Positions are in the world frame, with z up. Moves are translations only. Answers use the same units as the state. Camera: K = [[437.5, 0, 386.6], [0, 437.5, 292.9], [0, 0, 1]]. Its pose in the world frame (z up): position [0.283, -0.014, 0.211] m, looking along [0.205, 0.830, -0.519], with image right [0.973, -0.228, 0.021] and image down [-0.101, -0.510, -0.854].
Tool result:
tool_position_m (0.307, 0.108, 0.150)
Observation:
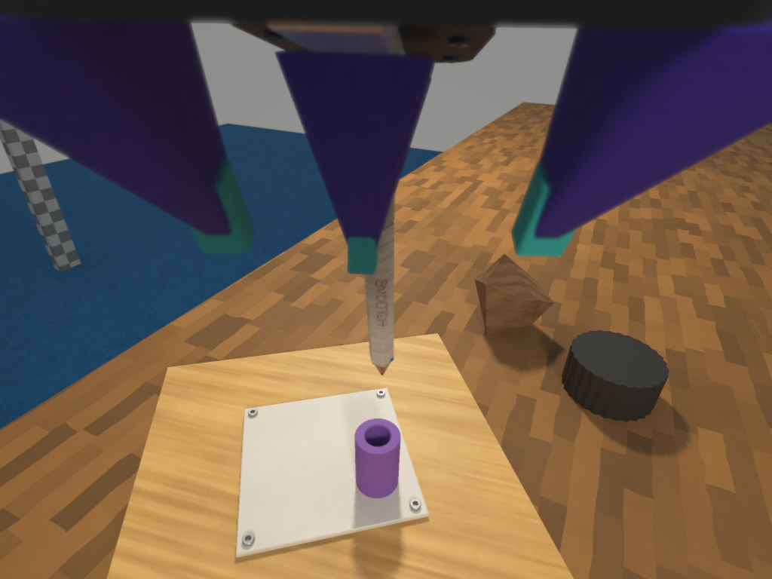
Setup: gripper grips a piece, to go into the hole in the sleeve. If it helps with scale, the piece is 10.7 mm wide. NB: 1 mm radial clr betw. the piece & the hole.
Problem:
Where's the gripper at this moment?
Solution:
(0.307, 0.108, 0.150)
